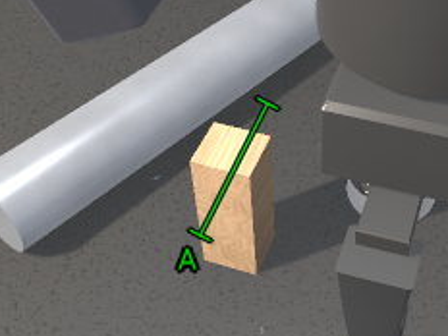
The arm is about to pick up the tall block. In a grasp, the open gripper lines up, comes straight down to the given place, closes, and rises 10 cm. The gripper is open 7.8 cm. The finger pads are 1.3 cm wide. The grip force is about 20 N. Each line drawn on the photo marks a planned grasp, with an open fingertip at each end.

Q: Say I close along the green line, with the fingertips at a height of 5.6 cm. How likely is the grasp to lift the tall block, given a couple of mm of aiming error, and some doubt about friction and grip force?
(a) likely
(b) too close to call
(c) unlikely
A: a
